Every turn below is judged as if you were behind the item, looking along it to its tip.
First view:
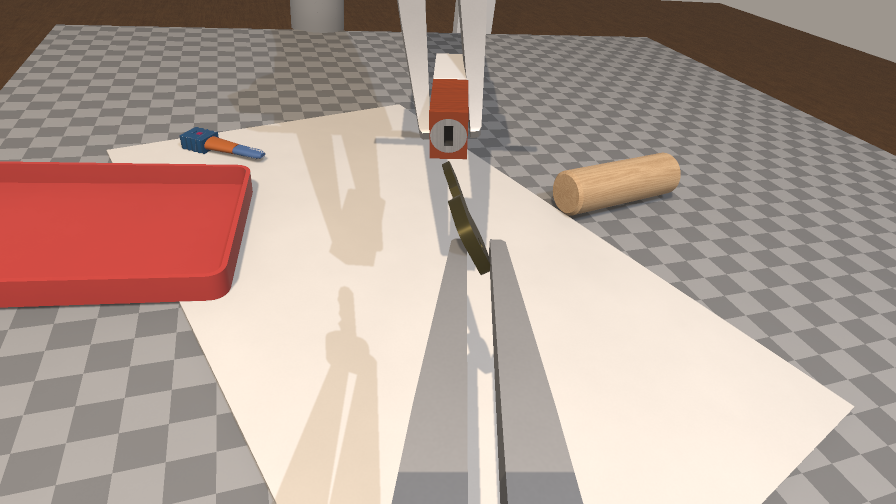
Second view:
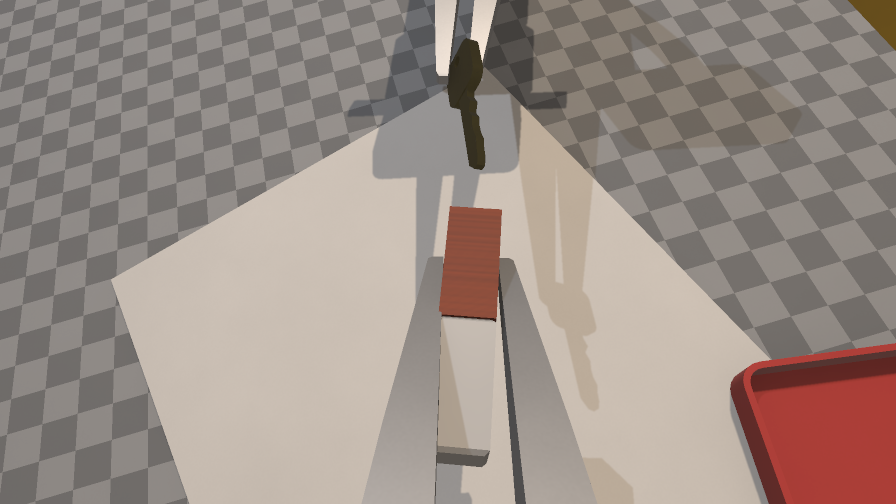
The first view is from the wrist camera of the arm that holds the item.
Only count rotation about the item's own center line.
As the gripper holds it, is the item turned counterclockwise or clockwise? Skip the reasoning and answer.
counterclockwise

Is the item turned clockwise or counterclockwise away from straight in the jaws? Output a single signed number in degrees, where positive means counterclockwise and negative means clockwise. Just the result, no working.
24

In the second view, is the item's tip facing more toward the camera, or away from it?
toward
